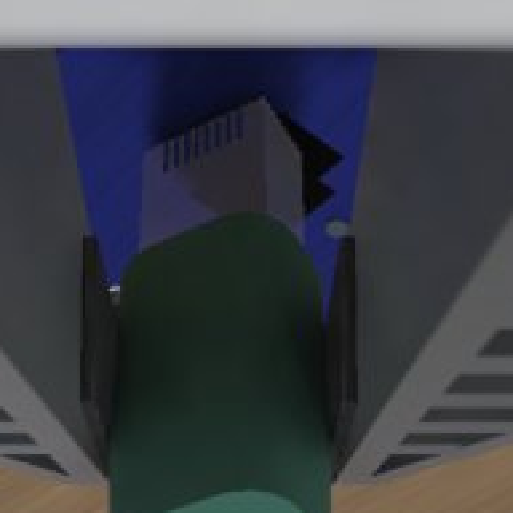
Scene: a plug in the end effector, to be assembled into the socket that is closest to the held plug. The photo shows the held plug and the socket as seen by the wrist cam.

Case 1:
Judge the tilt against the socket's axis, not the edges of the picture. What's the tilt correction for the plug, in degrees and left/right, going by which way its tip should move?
2° right
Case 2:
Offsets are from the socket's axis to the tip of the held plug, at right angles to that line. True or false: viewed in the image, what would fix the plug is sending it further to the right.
True
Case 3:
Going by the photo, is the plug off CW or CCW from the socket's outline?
It's off 20° CW.
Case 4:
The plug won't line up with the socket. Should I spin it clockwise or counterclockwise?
Spin it 20° counterclockwise.
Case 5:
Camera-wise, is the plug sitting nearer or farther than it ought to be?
nearer
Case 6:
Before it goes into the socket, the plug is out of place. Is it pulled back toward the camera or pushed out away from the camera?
Pulled back
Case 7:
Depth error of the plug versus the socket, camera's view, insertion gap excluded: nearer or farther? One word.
nearer
